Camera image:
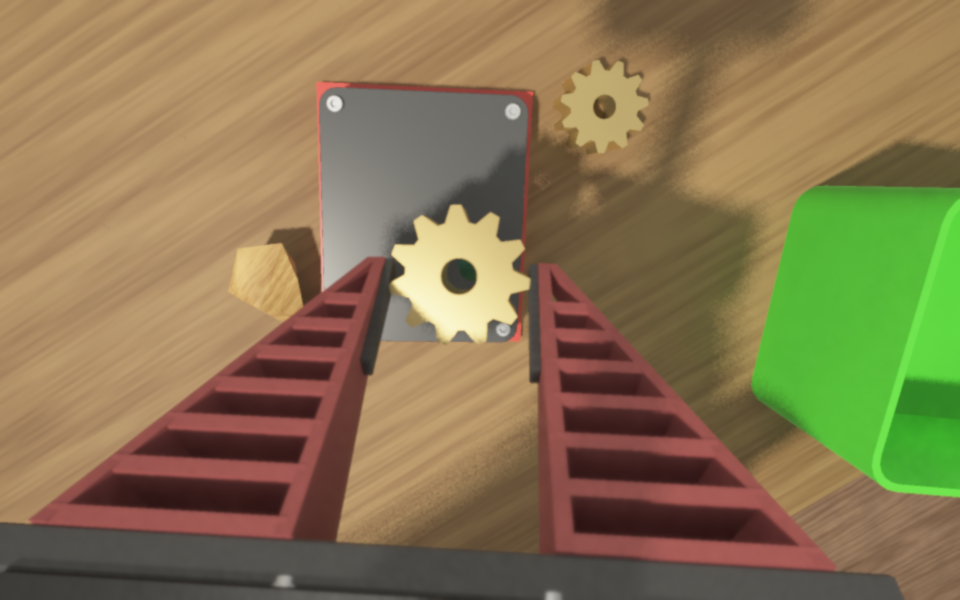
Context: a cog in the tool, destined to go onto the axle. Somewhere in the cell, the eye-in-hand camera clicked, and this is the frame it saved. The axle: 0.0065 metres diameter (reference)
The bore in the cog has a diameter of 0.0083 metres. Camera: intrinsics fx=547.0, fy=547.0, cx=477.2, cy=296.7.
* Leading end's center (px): [463, 272]
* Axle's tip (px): [471, 268]
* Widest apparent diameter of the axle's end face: 25 px
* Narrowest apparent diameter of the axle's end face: 25 px
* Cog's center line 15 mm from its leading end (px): [459, 276]
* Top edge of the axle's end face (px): [471, 256]
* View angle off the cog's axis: 5°

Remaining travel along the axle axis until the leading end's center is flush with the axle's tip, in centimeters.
Hard to tell from nearly end-on: about 0.20 to 1.70 cm. A look from the side would settle it.
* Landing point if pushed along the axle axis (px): [462, 269]
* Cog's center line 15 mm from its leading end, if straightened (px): [466, 284]

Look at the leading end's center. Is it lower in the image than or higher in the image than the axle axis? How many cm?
Lower, 0.02 cm

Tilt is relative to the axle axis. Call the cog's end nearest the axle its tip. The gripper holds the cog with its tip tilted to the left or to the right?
The tip is tilted to the right.

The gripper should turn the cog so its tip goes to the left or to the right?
So the tip goes to the left.

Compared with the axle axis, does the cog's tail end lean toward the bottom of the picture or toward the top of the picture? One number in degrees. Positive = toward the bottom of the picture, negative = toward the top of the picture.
-7

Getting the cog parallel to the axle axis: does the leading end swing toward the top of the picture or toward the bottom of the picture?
Up
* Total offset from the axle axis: 0.24 cm
